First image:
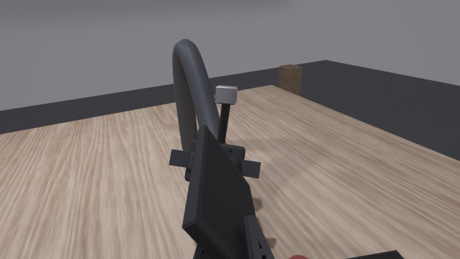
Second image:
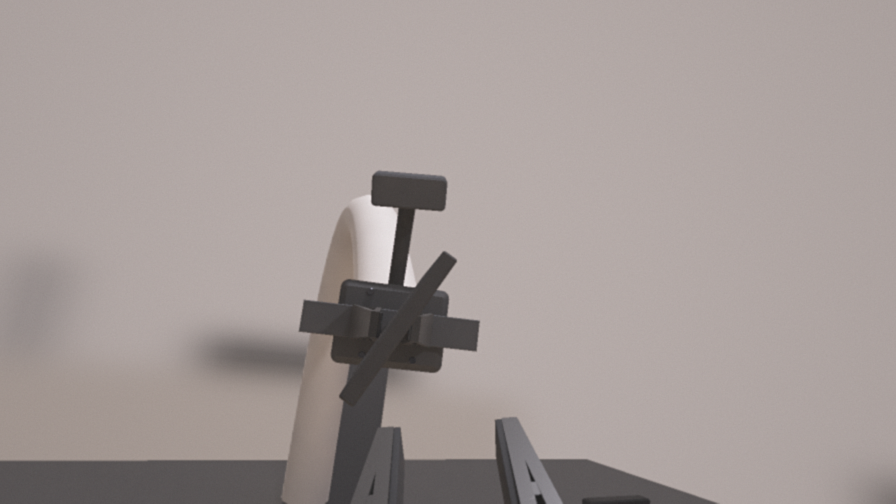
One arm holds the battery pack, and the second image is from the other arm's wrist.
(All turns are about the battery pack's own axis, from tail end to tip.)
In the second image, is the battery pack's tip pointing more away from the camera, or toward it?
Toward
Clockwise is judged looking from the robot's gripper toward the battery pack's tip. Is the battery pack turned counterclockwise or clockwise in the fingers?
Counterclockwise
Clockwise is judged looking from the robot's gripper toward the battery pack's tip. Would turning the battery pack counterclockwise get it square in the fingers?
No
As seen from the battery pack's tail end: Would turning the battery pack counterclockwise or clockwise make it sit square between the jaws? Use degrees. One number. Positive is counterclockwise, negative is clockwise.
-29
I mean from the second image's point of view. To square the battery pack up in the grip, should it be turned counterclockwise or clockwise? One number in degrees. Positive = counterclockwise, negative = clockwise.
29
